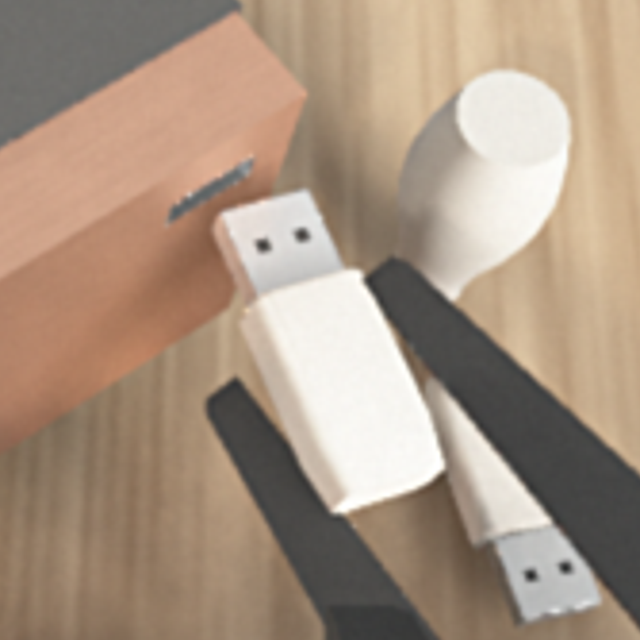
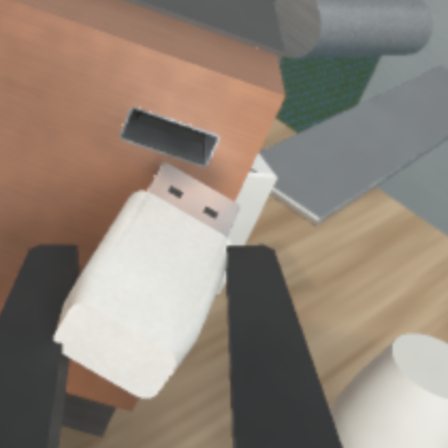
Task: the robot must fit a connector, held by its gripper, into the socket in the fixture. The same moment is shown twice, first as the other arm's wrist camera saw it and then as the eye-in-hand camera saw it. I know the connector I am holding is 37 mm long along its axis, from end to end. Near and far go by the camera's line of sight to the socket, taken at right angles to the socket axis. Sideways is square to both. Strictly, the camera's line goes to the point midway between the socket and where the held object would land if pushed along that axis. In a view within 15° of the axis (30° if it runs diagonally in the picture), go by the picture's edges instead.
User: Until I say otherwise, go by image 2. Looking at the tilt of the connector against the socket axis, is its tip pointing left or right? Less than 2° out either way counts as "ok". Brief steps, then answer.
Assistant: Tip at [195, 195]
30 mm back along its center line: [133, 315]
If it were straight, that would be at [200, 330]
The difference has a component of 66.8 px left
At about 8.89 px/mm, that's 66.8 / 8.89 = 7.5 mm
Its rear end leans asin(7.5 / 30) = 14° that way, so its tip points right
Final answer: Right
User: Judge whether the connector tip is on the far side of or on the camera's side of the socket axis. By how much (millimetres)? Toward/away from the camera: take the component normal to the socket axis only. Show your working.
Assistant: Image 2: tip at [195, 195], socket at [169, 137]
Image 1: tip at [258, 207], socket at [210, 189]
Let g be the gap along the axis, d the offset away from image 2's camera, and s the offset to the right in image 2
s ≈ 3.5 mm
In image 2 it looks 7.8 mm out along the axis: 0.47 g + 0.88 d - 0.02 s = 7.8
In image 1 it looks 5.4 mm out along the axis: 0.95 g + 0.3 d + 0.01 s = 5.4
Solving: g = 3.4 mm, d = 7.1 mm
Final answer: 7.1 mm to the far side
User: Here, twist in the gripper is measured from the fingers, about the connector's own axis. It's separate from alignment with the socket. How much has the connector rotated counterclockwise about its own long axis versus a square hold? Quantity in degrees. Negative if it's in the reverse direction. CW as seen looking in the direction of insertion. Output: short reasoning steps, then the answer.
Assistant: Across its tip, its midline runs from [157, 172] to [234, 217]
Square in the fingers, that would run from [153, 190] to [239, 199]
So it's rolled about 27° clockwise
Final answer: -27
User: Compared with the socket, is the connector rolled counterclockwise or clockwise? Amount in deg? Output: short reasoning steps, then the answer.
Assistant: Across its tip, its midline runs from [157, 172] to [234, 217]
Matched to the socket, that would run from [155, 176] to [235, 213]
So it's rolled about 5° clockwise
Final answer: 5° clockwise
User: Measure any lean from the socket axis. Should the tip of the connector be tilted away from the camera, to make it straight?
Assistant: No
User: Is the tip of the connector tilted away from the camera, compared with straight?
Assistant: Yes
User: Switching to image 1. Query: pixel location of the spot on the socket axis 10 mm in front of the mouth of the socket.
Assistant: [262, 253]
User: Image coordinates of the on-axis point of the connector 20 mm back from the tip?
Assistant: [325, 354]
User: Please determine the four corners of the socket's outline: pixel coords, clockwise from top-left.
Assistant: [172, 205], [253, 155], [247, 174], [167, 224]
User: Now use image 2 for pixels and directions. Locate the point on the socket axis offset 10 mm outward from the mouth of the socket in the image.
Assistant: [169, 174]
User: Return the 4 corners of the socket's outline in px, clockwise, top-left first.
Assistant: [132, 107], [218, 137], [205, 165], [120, 137]
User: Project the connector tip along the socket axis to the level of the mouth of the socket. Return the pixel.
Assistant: [195, 182]
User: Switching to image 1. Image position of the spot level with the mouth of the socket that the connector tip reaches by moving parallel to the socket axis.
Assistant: [241, 187]
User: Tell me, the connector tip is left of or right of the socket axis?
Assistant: Right
